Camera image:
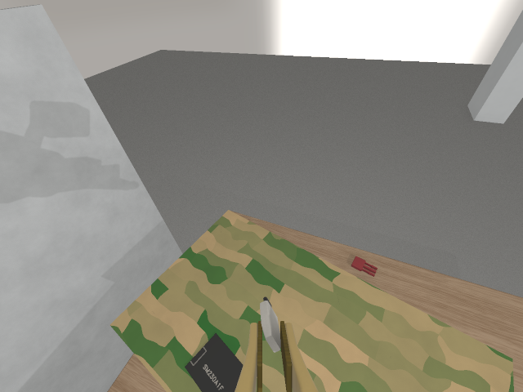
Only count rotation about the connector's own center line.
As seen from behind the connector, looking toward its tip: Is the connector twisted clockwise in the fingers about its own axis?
No
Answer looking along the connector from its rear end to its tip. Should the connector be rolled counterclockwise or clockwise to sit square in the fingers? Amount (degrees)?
Clockwise, 27°
